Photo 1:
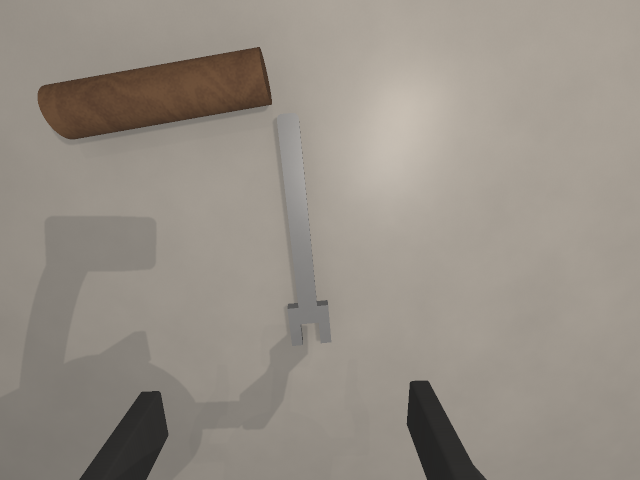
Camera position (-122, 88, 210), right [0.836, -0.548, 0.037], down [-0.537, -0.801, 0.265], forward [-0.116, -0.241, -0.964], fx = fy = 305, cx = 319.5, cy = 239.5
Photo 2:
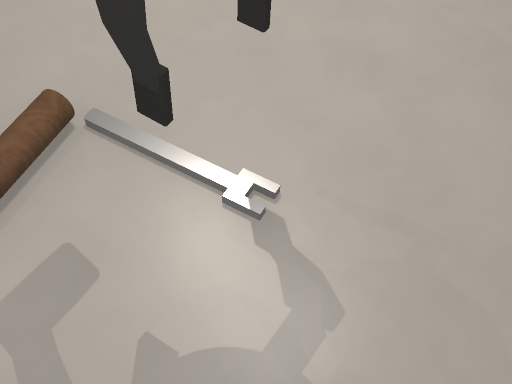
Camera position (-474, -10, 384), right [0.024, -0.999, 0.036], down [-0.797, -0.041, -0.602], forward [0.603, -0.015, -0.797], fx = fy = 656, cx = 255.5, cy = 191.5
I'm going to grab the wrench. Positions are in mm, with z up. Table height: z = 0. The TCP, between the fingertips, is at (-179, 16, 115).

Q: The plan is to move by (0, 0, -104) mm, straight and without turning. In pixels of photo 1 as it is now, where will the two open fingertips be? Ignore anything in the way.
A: (232, 292) and (361, 288)

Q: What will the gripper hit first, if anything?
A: Nothing

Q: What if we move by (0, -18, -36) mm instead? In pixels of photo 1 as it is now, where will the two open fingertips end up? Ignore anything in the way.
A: (222, 378) and (402, 371)

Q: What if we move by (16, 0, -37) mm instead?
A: (226, 334) and (412, 328)

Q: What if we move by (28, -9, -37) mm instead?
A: (257, 336) and (442, 330)

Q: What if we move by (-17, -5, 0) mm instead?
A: (140, 443) and (377, 432)

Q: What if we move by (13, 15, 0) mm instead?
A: (165, 368) and (419, 359)

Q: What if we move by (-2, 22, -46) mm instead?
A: (175, 311) and (355, 305)

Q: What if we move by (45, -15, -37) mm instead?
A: (293, 328) and (478, 321)
